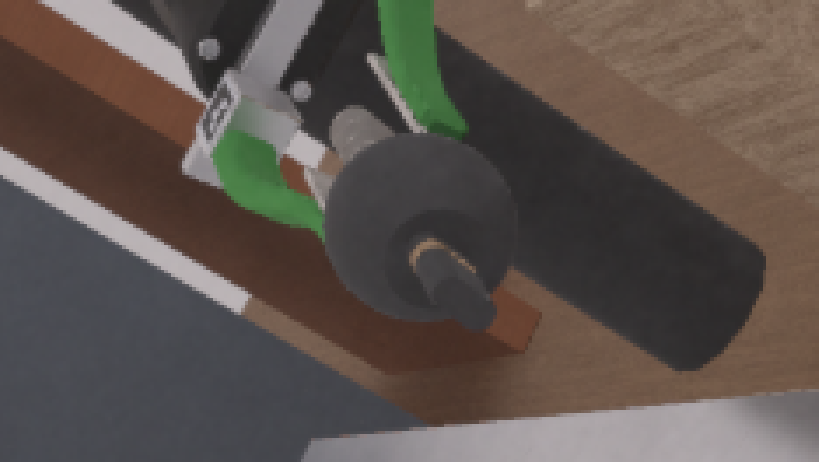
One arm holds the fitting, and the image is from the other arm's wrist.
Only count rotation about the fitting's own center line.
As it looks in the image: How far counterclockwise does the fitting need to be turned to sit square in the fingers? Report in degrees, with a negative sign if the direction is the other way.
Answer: 14

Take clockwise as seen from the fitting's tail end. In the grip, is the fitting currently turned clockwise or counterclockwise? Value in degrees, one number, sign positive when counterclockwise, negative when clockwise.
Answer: 14

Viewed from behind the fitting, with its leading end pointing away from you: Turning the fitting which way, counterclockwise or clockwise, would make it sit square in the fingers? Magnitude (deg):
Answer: Clockwise, 14°

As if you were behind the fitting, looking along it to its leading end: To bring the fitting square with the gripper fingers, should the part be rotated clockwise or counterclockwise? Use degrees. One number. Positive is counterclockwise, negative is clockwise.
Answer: -14
